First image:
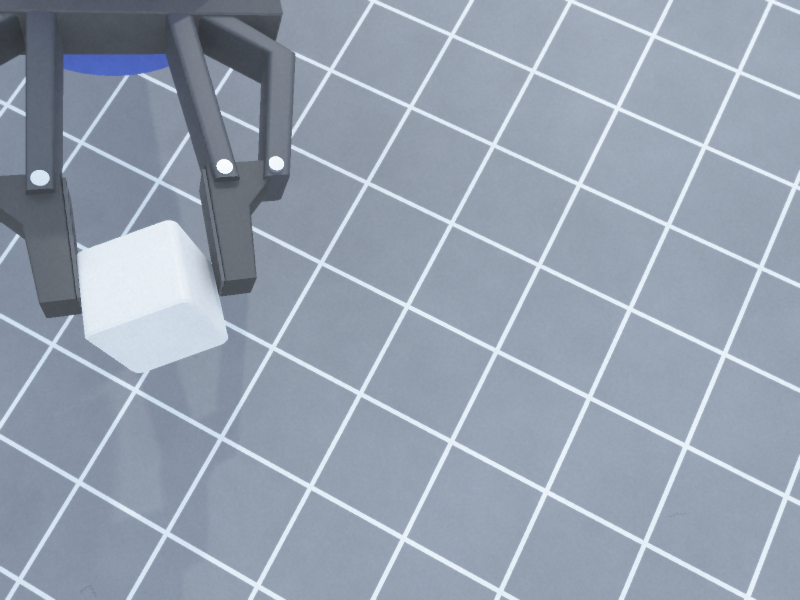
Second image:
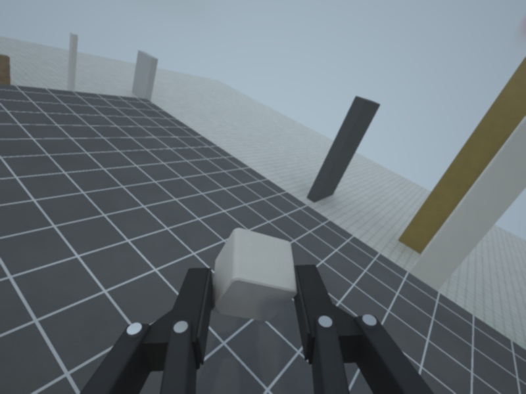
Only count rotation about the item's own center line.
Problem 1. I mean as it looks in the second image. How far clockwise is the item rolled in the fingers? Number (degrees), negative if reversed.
24
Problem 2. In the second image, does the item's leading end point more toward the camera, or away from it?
Away
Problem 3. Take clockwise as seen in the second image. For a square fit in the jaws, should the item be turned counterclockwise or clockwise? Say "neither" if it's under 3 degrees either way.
Counterclockwise
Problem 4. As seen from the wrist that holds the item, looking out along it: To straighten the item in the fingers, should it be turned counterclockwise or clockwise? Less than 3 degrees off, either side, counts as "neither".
Counterclockwise
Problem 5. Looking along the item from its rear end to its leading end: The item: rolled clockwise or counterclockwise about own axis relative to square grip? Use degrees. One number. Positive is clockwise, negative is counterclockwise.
24
